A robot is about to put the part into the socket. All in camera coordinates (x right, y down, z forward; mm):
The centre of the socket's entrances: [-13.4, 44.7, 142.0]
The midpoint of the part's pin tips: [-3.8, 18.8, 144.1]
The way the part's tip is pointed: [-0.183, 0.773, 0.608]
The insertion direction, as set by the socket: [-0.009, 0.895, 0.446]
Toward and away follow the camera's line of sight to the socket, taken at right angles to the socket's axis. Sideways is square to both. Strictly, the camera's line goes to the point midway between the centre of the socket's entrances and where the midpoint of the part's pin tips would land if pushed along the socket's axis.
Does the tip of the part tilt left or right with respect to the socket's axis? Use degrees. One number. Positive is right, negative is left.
-9
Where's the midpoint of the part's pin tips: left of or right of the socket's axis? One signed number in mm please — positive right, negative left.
10.2
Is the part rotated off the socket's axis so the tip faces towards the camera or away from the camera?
Away
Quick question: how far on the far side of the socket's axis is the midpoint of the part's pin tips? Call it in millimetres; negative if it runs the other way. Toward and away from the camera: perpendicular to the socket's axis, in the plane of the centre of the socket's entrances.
12.8
